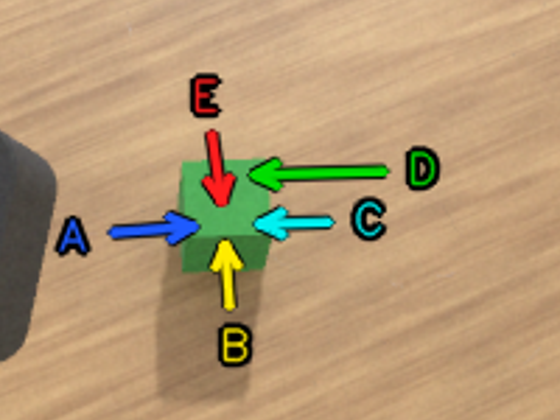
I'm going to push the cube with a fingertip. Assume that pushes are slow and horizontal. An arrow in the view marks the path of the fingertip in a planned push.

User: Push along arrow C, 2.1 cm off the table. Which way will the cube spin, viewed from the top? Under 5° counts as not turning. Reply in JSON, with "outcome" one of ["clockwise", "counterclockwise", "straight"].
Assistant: {"outcome": "clockwise"}
